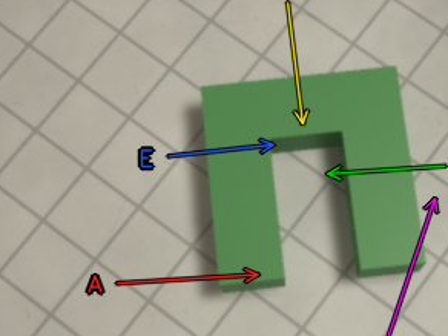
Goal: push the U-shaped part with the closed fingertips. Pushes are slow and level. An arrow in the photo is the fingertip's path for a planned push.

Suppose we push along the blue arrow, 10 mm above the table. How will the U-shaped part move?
It slides, and turns clockwise by about 15° (seen from above).
